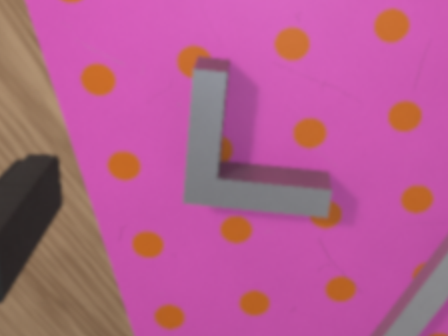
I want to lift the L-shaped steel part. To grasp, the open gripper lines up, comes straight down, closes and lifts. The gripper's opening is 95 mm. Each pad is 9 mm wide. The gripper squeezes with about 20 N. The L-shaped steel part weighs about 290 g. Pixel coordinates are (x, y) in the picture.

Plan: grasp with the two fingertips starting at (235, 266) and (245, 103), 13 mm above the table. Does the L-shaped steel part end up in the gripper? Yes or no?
Yes
